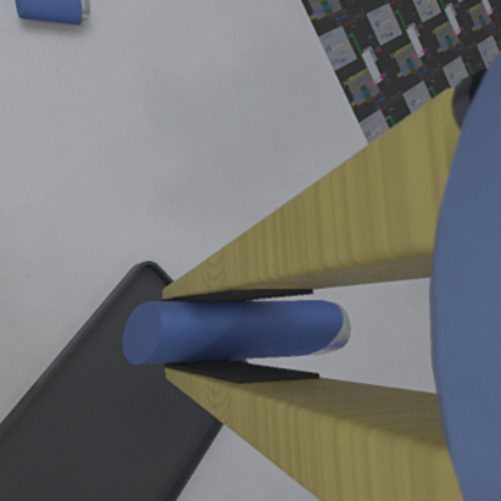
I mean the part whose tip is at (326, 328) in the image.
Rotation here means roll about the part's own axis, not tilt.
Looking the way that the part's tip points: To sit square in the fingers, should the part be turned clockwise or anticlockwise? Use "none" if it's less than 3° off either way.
clockwise

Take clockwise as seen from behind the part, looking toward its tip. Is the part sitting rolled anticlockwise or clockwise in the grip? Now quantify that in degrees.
anticlockwise, 13°

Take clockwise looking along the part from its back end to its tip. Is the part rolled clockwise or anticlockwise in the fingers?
anticlockwise
